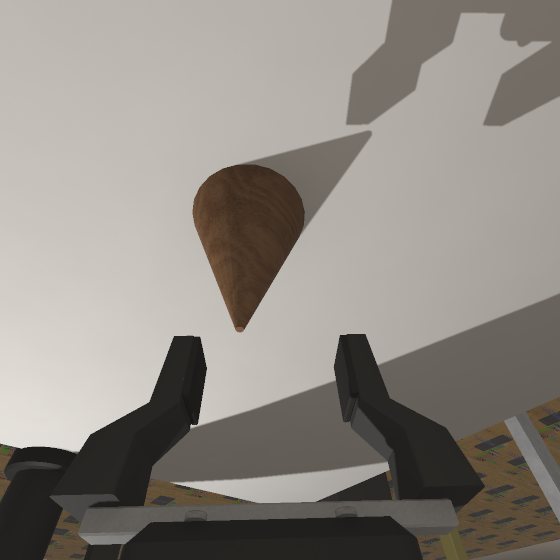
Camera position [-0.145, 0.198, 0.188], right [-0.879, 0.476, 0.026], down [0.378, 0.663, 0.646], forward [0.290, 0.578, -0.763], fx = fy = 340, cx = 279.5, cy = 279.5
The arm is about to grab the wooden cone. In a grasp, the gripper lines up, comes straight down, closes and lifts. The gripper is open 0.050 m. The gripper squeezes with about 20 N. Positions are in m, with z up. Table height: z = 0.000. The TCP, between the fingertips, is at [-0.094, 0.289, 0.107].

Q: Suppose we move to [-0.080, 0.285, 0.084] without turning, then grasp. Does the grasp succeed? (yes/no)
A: yes

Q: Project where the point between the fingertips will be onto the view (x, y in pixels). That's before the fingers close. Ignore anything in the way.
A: [237, 313]

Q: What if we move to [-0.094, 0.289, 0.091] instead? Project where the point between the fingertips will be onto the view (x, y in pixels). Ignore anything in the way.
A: [270, 319]

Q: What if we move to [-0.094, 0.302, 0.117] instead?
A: [287, 390]
